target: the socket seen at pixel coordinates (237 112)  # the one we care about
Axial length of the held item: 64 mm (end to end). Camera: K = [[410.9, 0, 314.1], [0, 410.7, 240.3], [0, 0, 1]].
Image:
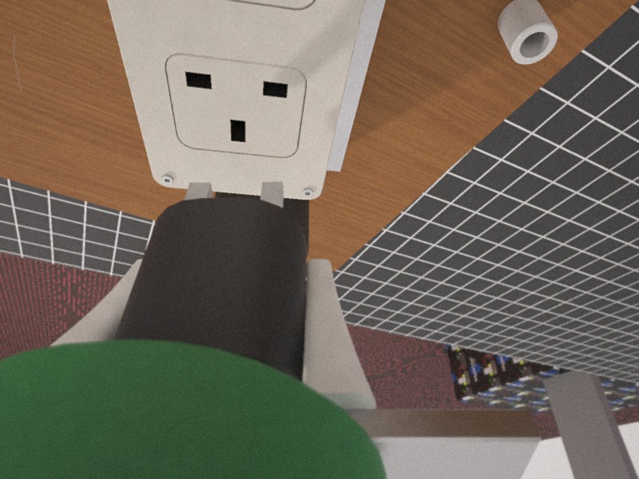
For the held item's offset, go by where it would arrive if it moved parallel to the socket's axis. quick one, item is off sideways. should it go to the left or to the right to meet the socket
to the left

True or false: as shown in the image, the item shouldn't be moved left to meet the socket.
False

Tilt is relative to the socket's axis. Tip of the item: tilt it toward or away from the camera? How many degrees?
Toward, 8°

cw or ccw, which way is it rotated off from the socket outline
ccw

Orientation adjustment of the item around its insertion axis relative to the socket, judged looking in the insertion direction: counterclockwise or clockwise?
clockwise

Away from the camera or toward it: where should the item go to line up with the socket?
Toward it
